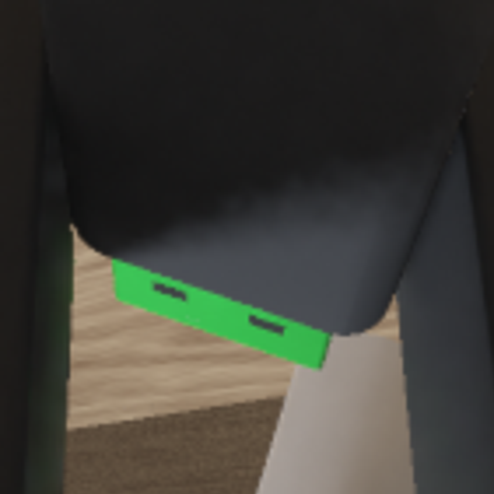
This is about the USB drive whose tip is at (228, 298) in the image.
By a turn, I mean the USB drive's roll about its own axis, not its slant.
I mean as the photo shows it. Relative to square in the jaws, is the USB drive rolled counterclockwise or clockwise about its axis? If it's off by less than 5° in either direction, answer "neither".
Clockwise
